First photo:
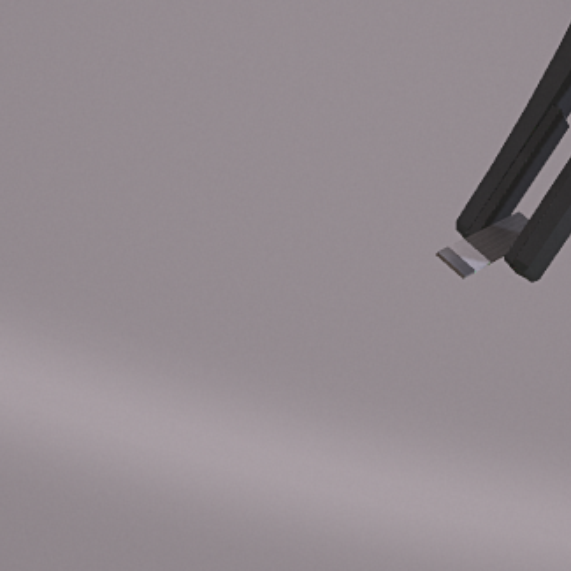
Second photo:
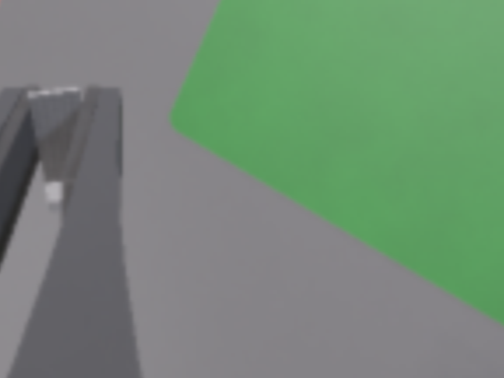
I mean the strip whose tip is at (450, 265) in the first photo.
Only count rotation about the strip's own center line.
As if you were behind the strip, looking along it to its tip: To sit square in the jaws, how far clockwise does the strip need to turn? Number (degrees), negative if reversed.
+9

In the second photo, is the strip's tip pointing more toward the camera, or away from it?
away
